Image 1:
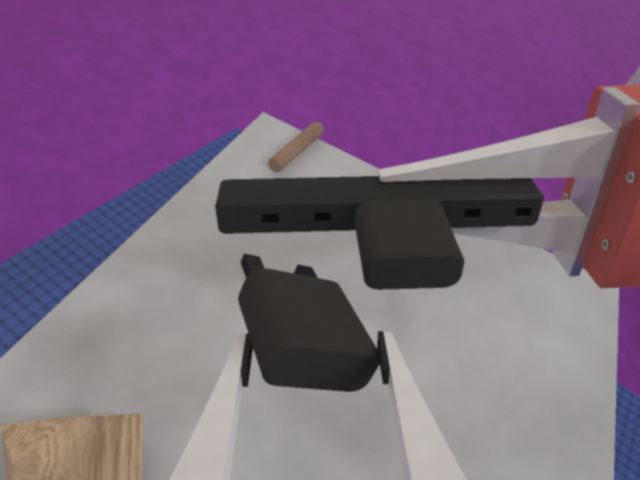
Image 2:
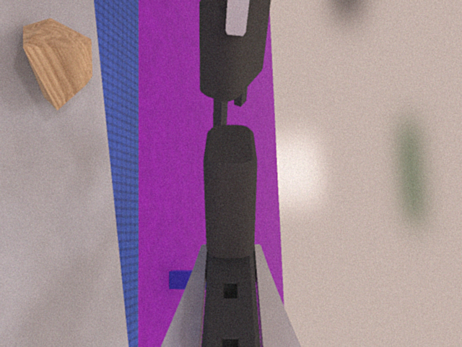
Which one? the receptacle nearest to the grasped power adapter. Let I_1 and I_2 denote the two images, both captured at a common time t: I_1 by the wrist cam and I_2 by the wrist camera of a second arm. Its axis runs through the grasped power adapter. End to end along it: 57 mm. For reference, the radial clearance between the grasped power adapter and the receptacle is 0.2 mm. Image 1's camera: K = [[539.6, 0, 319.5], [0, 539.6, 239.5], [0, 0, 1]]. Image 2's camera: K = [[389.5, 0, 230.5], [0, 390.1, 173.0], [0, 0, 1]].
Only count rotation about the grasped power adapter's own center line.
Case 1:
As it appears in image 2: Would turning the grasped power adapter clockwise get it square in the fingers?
No
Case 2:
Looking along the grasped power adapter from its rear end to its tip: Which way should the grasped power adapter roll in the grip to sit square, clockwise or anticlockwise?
Anticlockwise
